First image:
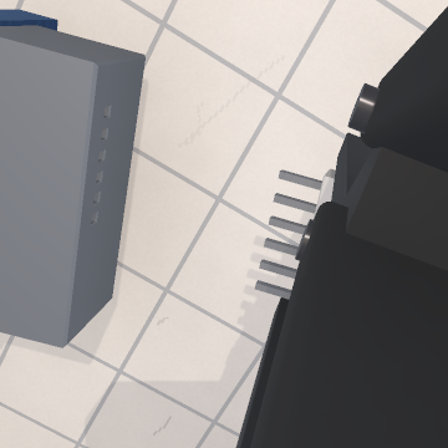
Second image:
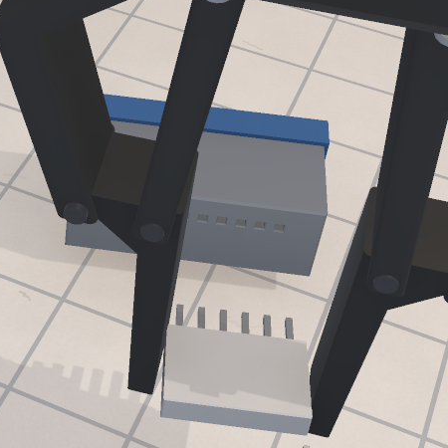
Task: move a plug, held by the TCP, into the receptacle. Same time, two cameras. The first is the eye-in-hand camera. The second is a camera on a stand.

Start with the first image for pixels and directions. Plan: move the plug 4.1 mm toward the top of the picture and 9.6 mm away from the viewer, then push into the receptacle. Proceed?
No. Tilt the plug's tail end 5 degrees away from the viewer, pivoting on its leading end. Then make that move, and push it straight in.
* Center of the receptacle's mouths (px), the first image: [100, 167]
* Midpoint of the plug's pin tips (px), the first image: [267, 231]
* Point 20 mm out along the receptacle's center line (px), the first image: [188, 190]
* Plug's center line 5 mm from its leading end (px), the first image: [290, 237]
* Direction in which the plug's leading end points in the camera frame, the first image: [-0.96, -0.27, 0.07]
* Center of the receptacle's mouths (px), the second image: [231, 222]
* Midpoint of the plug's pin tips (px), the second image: [234, 313]
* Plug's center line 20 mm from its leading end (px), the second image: [234, 376]
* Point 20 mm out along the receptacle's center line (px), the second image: [229, 278]
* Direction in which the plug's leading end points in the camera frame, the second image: [0.11, -0.59, 0.80]
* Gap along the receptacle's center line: 40.5 mm
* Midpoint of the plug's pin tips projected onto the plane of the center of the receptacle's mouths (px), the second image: [236, 194]
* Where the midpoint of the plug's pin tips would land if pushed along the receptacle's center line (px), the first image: [76, 180]
